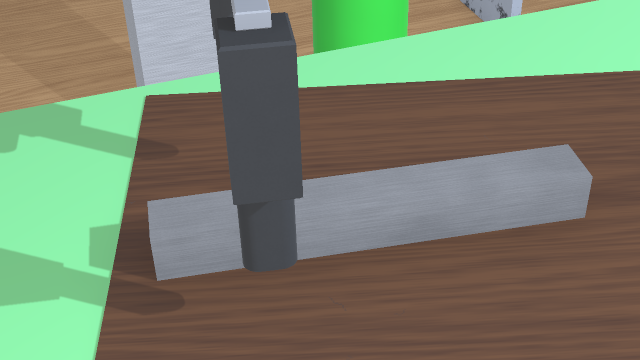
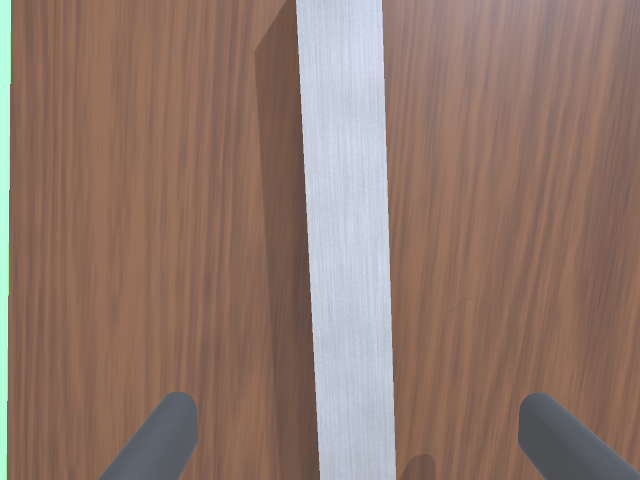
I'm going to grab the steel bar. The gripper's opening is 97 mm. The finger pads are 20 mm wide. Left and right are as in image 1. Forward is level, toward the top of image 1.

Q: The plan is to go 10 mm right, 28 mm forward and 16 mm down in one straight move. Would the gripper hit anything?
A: No.
